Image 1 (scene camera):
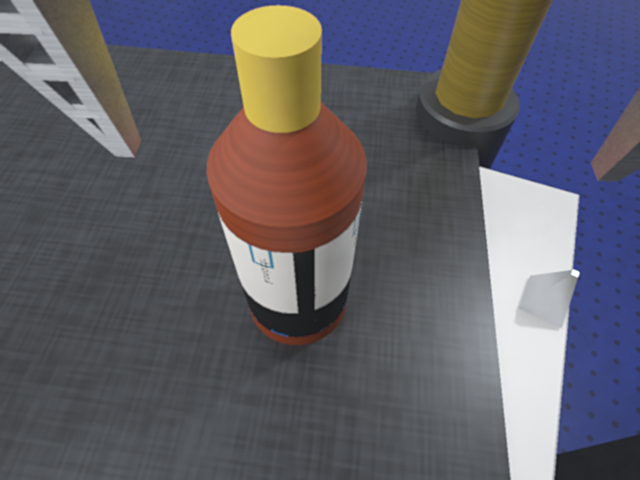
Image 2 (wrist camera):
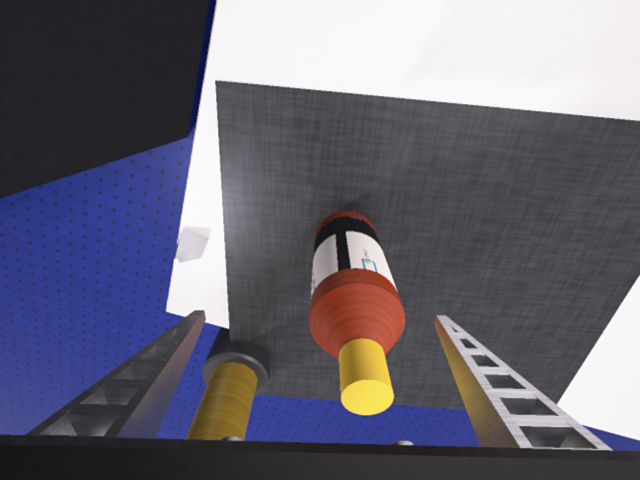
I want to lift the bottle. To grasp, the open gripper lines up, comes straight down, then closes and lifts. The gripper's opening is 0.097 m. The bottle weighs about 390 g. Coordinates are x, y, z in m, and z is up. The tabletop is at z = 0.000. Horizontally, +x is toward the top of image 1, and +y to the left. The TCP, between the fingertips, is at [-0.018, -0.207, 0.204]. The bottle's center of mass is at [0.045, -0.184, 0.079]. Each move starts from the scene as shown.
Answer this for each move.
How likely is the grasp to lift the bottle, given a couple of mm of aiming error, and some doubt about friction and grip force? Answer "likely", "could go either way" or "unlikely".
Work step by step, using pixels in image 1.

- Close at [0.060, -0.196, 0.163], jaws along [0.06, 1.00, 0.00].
Open fingertips: [193, 79] and [438, 91]
Their height above the table: 0.163 m
Way in: clear.
The fingers overlap it by 0.030 m from their tips.
They only catch its edge, so the first finger pushes it aside.
Answer: unlikely

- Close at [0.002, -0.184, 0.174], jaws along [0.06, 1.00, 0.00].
Open fingertips: [111, 172] and [436, 188]
Their height above the table: 0.174 m
Way in: clear.
Between the pads: nothing. They close 0.027 m to the side of it.
Answer: unlikely

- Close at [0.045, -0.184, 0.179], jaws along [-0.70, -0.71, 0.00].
Open fingertips: [194, 17] and [389, 146]
Their height above the table: 0.179 m
Way in: clear.
The fingers overlap it by 0.016 m from their tips.
Width at the pads: 0.027 m
Once gripped, the pads press on it head-on.
Weight: about 390 g
Center of mass: [293, 235], 0.003 m horizontally from the middle of where it's gripped
The pads can hold that.
Answer: likely

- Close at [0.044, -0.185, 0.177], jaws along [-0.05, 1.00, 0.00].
Open fingertips: [142, 85] and [421, 78]
Their height above the table: 0.177 m
Way in: clear.
The fingers overlap it by 0.019 m from their tips.
Width at the pads: 0.027 m
Once gripped, the pads press on it head-on.
Weight: about 390 g
Center of mass: [293, 235], 0.001 m horizontally from the middle of where it's gripped
The pads can hold that.
Answer: likely

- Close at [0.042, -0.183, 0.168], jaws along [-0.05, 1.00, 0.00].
Open fingertips: [141, 111] and [410, 103]
Their height above the table: 0.168 m
Way in: clear.
The fingers overlap it by 0.027 m from their tips.
Width at the pads: 0.027 m
Once gripped, the pads press on it head-on.
Weight: about 390 g
Center of mass: [293, 235], 0.003 m horizontally from the middle of where it's gripped
The pads can hold that.
Answer: likely

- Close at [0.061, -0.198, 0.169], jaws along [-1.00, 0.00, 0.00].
Open fingertips: [319, 3] and [319, 165]
Their height above the table: 0.169 m
Way in: clear.
The fingers overlap it by 0.026 m from their tips.
They only catch its edge, so the first finger pushes it aside.
Answer: unlikely
